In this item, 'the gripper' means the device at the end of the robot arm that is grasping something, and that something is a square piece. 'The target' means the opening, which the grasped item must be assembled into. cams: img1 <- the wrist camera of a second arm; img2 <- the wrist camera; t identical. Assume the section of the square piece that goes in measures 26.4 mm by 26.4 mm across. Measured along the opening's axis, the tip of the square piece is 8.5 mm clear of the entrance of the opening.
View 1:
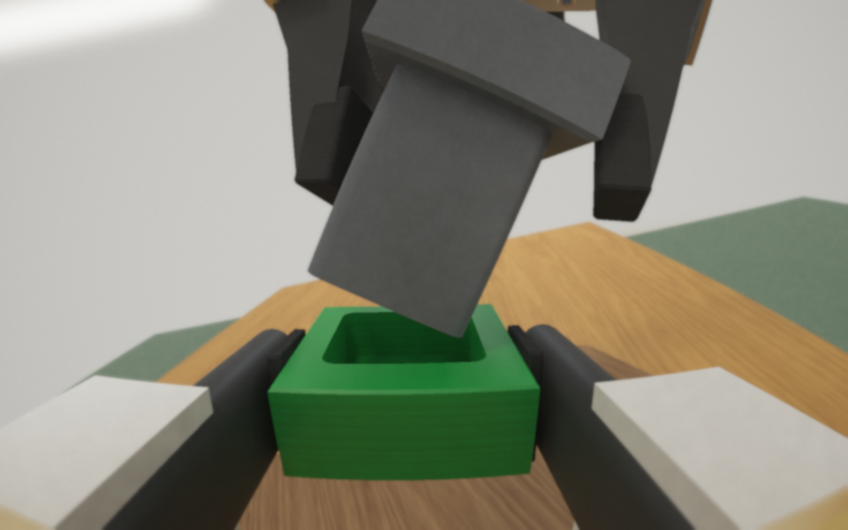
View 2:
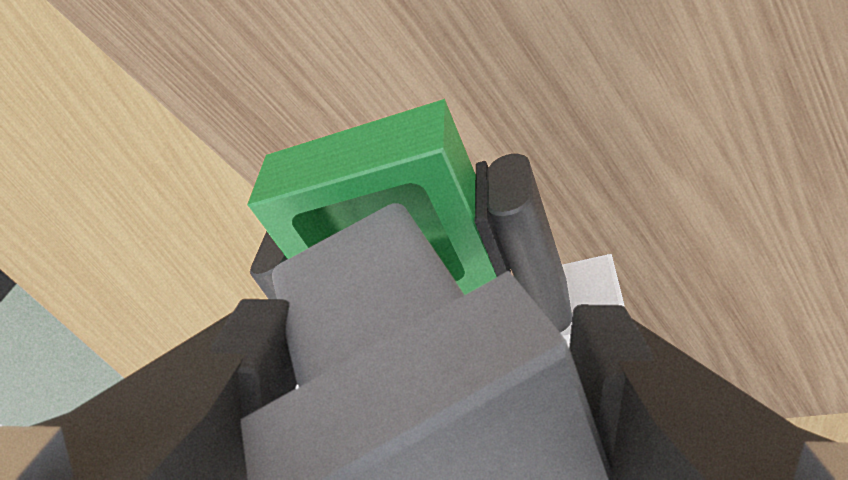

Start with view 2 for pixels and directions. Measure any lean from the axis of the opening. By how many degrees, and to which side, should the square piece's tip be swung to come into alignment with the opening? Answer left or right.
19.5 degrees, right

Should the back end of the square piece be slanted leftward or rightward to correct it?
It should be slanted leftward.

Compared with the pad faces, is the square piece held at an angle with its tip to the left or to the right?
left

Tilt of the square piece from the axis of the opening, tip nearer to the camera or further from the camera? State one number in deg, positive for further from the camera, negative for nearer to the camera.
15.9

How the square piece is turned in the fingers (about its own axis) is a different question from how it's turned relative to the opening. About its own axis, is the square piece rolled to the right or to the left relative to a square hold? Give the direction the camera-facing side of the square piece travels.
left

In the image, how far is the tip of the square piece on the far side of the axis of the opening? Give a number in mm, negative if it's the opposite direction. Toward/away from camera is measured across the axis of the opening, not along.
1.7

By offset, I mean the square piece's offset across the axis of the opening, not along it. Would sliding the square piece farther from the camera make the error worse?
Yes
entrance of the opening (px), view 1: (405, 333)
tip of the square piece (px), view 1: (389, 290)
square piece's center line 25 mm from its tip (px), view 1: (446, 161)
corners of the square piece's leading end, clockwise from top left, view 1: (303, 272), (335, 253), (451, 302), (463, 340)
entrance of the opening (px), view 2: (381, 249)
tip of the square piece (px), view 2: (365, 286)
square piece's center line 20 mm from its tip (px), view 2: (397, 355)
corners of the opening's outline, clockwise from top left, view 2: (286, 217), (420, 179), (468, 278), (349, 305)
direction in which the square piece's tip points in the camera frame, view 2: [-0.33, -0.49, 0.80]
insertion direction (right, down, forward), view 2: [0.04, -0.70, 0.72]
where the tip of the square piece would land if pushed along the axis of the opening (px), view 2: (370, 253)
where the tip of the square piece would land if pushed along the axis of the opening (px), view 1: (391, 334)

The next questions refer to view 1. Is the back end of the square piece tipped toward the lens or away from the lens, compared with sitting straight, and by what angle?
Away from the lens, 2.4°

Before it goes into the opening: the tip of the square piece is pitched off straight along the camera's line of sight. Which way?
Toward the lens
